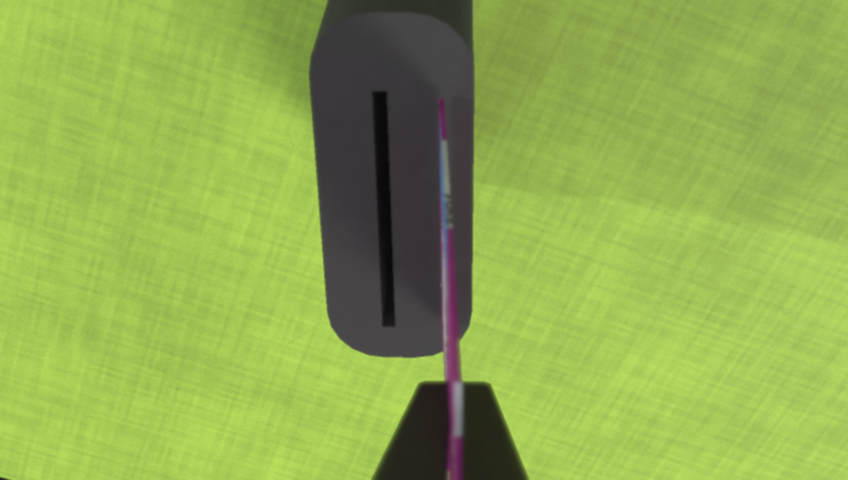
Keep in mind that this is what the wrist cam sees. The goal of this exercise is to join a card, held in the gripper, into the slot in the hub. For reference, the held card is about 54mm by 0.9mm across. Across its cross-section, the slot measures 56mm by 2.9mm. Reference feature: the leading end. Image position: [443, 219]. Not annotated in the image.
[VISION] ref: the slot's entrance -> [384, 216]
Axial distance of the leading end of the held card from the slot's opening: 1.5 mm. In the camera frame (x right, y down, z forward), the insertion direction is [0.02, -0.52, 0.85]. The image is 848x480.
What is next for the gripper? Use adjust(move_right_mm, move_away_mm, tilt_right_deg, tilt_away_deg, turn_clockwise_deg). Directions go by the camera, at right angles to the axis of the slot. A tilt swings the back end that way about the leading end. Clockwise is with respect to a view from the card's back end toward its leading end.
adjust(-12.0, 1.1, -2, 0, 0)

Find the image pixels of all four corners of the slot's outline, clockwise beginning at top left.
[371, 90], [387, 90], [395, 326], [382, 326]

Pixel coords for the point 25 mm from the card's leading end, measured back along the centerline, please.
[446, 288]

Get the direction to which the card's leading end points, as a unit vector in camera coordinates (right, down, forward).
[-0.01, -0.52, 0.85]

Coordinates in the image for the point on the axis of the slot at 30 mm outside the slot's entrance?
[375, 299]

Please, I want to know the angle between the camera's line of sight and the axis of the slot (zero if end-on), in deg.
30°

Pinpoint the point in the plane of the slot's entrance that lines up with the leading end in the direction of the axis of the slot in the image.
[443, 216]

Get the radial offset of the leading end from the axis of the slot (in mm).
12.1 mm
